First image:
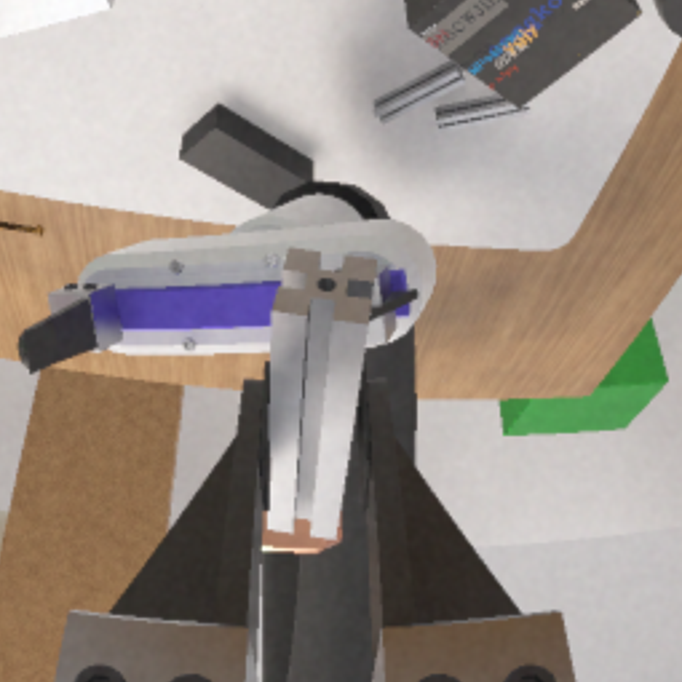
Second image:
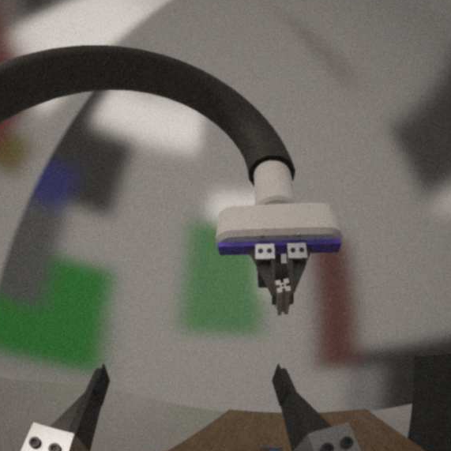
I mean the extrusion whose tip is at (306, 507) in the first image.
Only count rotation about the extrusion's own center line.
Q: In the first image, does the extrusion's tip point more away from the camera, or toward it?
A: Away
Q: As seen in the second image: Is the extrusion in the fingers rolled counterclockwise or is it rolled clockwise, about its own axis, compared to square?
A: Counterclockwise
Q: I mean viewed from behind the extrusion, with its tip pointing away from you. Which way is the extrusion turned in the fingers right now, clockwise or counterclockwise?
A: Clockwise
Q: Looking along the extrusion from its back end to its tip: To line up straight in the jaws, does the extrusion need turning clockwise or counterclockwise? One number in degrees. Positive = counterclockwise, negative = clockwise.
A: 8.8
